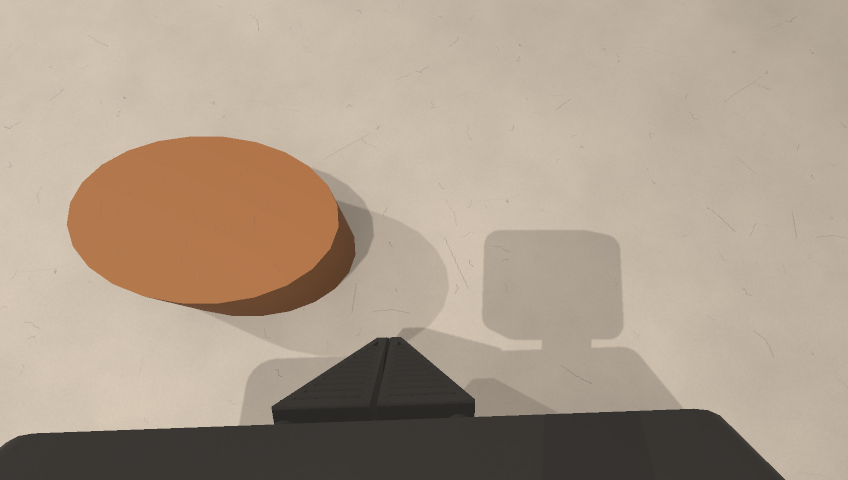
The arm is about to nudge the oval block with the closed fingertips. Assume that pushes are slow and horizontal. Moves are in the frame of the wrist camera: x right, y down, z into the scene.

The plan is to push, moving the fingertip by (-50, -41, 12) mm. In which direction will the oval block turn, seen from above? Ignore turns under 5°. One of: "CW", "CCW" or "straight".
CCW

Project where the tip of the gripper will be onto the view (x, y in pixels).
(252, 228)

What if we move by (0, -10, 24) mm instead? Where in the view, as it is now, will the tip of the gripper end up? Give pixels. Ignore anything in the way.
(395, 310)

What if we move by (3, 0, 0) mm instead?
(400, 353)
